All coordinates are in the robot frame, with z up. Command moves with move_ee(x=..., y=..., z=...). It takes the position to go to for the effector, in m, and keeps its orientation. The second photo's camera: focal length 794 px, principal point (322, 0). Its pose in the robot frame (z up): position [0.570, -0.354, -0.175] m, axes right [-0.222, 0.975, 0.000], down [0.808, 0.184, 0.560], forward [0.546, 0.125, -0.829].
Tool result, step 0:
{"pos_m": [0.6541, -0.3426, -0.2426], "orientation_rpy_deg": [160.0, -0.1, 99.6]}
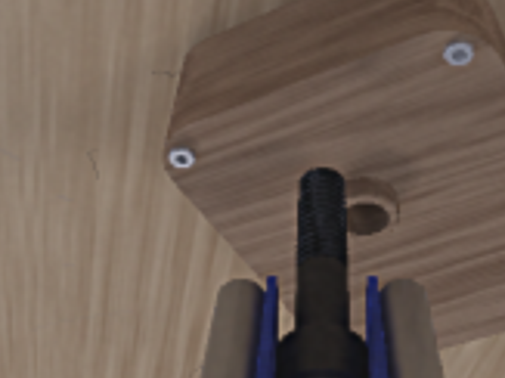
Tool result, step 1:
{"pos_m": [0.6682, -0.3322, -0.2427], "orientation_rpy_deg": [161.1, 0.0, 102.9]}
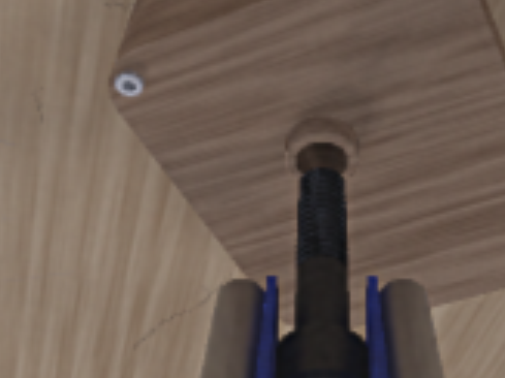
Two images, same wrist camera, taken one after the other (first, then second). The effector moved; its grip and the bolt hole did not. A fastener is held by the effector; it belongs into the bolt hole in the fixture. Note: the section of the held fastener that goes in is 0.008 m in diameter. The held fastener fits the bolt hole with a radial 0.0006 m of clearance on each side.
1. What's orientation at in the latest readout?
[161.1, 0.0, 102.9]
